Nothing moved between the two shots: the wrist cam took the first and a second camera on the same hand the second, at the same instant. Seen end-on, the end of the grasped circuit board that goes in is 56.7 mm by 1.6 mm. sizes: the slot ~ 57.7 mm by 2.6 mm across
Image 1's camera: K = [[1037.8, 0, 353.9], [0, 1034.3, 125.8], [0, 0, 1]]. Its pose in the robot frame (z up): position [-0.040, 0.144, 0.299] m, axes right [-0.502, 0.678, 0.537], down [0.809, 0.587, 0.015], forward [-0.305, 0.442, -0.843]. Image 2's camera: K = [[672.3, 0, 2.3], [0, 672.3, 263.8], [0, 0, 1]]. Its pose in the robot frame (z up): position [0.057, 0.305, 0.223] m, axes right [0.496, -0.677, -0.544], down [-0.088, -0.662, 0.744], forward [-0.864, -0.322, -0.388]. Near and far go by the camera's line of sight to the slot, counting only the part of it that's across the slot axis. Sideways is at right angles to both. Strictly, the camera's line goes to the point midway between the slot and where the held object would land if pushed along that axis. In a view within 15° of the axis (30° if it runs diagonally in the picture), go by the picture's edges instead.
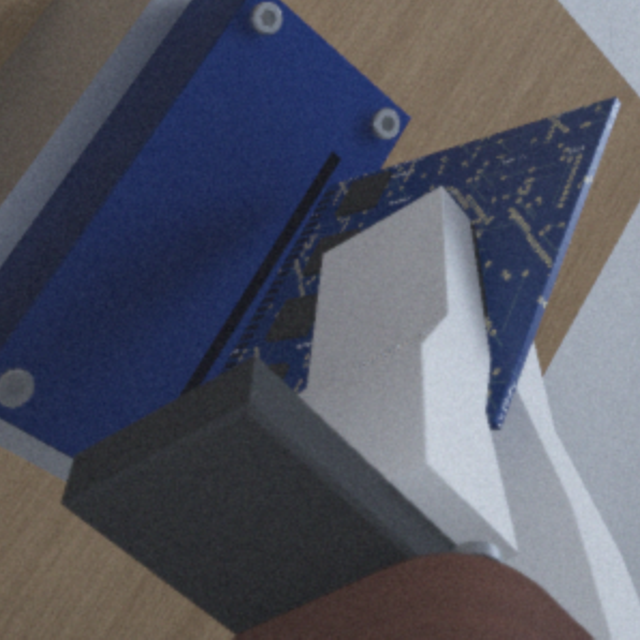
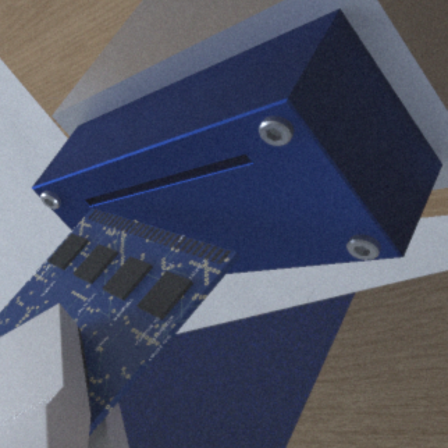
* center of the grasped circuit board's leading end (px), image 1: (264, 302)
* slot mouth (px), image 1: (261, 277)
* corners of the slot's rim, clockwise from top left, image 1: (332, 151), (341, 158), (183, 413), (172, 406)
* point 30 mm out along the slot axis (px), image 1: (343, 301)
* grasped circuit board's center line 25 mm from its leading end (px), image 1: (356, 284)
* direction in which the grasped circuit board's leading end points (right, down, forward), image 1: [-0.66, 0.24, 0.71]
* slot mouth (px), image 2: (155, 184)
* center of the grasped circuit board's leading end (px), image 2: (155, 227)
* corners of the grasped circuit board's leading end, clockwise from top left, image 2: (94, 207), (234, 250), (238, 255), (97, 211)
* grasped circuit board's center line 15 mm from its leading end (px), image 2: (115, 274)
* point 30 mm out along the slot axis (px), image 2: (97, 273)
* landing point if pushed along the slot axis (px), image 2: (179, 190)
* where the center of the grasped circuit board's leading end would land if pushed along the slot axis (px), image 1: (232, 291)
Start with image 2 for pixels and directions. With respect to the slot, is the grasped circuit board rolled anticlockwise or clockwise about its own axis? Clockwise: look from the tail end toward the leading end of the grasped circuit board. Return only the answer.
clockwise
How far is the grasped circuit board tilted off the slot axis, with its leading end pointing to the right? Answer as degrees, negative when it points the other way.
+8
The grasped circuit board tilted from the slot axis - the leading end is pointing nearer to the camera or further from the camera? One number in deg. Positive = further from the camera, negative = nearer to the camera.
-16
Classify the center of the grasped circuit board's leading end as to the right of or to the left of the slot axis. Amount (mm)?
5.6 mm right
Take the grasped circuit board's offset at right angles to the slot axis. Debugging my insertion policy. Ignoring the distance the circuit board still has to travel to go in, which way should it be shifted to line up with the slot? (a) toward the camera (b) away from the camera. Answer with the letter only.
b
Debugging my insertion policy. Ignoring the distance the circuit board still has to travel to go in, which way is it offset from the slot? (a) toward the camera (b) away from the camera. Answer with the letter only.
a
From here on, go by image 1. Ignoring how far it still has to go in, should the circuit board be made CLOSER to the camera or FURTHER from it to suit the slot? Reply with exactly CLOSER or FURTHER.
FURTHER
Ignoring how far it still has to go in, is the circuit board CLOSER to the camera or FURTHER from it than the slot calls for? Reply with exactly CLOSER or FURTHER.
CLOSER
